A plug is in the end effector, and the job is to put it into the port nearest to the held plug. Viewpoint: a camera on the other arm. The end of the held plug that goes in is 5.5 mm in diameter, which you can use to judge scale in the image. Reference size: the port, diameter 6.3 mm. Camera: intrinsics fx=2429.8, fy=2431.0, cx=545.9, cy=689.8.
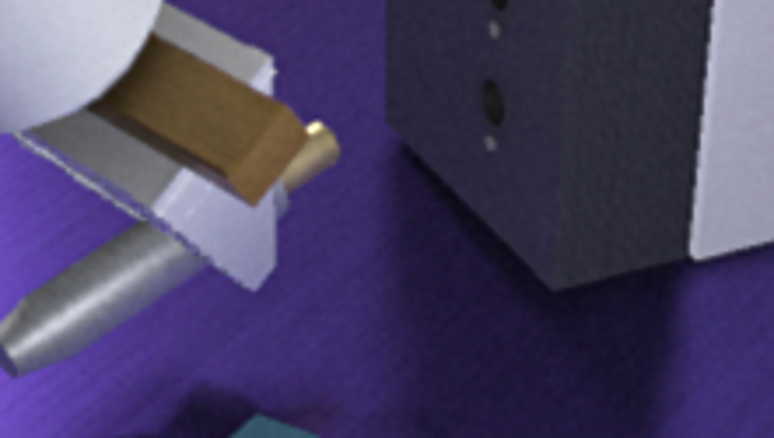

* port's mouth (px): [493, 102]
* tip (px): [329, 140]
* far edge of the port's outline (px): [483, 104]
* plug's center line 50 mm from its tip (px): [18, 347]
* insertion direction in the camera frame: [0.87, -0.29, 0.39]
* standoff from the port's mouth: 24 mm
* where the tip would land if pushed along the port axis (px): [494, 103]
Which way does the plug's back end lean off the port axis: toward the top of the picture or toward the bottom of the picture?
down
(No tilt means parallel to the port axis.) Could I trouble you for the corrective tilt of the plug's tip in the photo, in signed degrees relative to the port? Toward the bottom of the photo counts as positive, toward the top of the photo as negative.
+18°
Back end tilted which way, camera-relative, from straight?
Toward the camera.
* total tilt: 20°
